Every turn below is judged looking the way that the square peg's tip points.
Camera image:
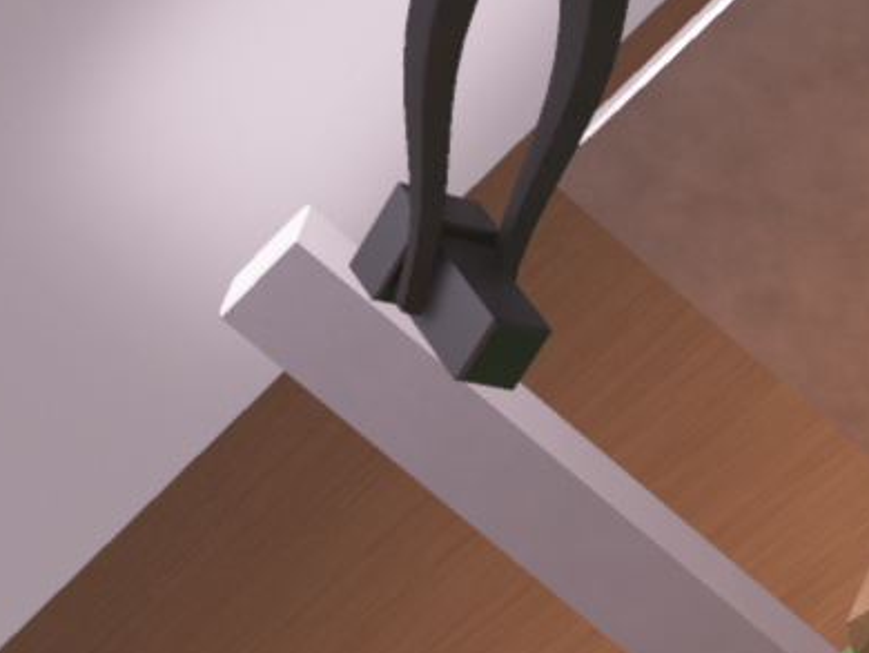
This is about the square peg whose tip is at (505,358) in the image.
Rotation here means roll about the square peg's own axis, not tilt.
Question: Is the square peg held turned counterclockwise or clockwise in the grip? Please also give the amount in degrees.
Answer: 4.2° counterclockwise
